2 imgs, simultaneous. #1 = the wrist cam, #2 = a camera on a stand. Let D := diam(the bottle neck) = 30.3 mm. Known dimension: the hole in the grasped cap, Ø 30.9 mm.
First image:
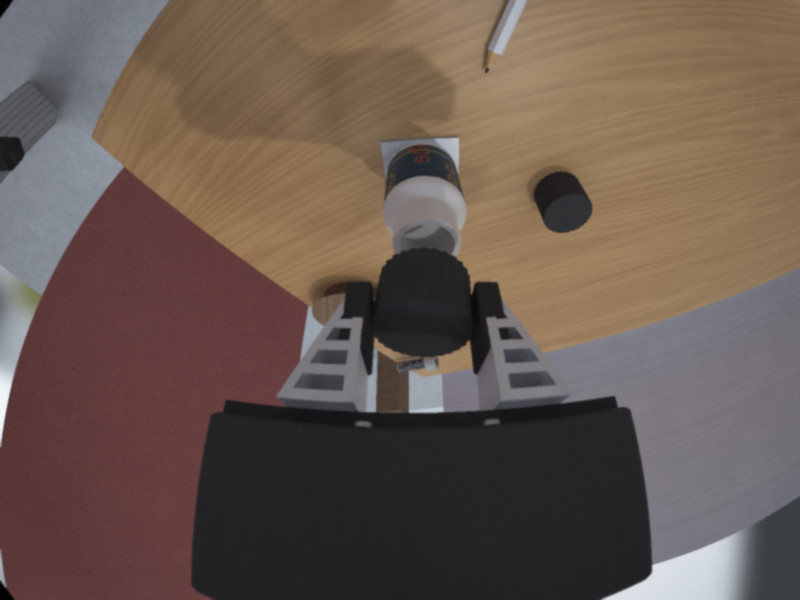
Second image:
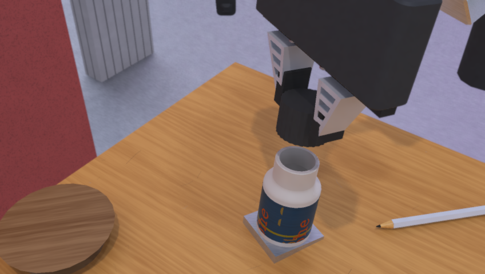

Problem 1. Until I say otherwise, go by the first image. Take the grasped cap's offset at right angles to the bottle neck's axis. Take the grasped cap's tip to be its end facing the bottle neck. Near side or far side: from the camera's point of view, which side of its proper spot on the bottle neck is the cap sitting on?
Near side

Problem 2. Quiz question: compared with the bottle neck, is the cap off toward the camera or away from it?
Toward it

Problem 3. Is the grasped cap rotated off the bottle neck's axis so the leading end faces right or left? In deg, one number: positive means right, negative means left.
+4

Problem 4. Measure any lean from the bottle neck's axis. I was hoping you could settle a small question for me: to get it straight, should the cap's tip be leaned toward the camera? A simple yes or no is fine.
Yes

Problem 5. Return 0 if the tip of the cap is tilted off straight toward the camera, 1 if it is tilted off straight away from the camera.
1

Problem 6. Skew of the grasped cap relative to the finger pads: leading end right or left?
Right

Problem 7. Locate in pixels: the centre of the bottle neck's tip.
[426, 246]

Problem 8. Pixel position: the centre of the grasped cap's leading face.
[424, 281]

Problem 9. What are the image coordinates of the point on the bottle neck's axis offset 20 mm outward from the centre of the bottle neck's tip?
[429, 280]

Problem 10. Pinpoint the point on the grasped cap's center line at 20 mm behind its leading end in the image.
[422, 323]

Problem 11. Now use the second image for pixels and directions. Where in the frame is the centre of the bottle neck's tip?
[297, 159]

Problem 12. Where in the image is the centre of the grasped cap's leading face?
[302, 132]

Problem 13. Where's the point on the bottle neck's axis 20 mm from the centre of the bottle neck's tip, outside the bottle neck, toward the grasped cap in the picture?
[302, 135]

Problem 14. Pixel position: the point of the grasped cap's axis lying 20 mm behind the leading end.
[307, 105]

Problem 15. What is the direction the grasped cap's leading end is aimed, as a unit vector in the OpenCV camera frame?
[-0.10, 0.85, 0.52]

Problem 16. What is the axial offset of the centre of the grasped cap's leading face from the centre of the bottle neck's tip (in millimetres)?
21.3 mm

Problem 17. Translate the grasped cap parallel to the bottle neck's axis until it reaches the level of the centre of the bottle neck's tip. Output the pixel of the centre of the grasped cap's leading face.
[297, 157]

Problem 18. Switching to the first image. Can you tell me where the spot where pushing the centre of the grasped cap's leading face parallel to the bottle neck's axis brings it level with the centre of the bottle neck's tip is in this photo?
[423, 244]
